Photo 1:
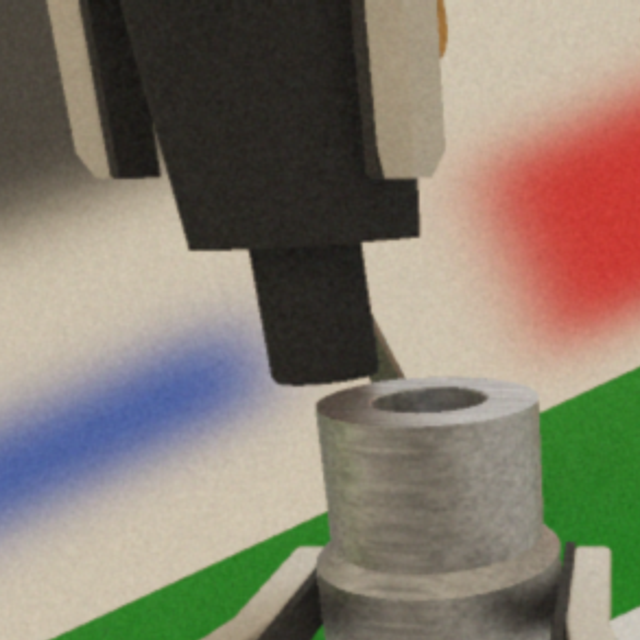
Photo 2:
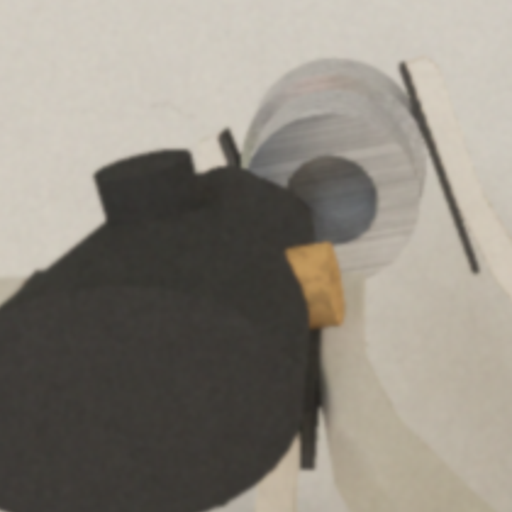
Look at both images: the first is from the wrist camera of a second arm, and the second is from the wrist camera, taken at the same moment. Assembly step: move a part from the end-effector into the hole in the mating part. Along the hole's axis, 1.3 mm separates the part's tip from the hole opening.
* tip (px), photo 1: [326, 376]
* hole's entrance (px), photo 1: [429, 399]
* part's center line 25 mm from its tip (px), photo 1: [277, 68]
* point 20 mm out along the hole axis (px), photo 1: [410, 150]
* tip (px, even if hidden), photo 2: [230, 207]
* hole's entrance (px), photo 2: [330, 202]
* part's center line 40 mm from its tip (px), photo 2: [129, 378]
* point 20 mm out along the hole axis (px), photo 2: [323, 269]
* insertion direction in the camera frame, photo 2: [0.00, -0.35, 0.94]
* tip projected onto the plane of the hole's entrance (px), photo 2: [232, 203]
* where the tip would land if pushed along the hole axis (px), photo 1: [328, 390]

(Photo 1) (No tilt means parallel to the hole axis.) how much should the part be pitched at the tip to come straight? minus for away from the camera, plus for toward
-2°

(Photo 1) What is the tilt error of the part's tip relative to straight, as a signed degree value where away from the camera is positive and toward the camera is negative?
-2°

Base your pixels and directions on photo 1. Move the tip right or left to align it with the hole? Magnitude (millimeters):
right, 8.5 mm

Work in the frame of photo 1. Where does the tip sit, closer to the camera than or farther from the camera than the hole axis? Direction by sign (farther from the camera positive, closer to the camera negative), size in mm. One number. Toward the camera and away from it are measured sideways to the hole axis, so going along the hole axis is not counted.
5.8

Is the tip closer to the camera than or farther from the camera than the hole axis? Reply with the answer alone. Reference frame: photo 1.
farther

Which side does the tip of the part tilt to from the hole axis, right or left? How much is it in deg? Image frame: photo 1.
right, 3°

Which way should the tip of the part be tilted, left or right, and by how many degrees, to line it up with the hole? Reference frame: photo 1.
Left, 3 degrees

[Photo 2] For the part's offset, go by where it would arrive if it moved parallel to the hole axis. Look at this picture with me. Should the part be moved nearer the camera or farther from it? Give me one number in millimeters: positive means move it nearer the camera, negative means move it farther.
+2.8 mm
